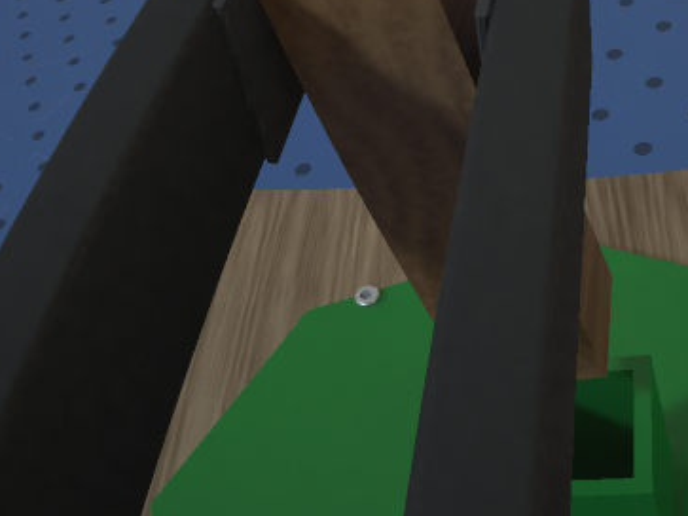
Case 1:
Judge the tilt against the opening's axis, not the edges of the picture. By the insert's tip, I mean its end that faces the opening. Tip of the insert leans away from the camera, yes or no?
No
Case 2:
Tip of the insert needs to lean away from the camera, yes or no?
Yes
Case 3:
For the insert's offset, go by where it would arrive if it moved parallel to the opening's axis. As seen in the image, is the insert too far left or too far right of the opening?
Too far right
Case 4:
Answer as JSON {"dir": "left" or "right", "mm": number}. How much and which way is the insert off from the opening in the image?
{"dir": "right", "mm": 2}
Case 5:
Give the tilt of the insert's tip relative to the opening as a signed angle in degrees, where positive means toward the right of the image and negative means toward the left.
+6°
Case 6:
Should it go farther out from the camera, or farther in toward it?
Farther in toward the camera, 5 mm.
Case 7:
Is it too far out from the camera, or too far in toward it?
Too far out from the camera, 5 mm.
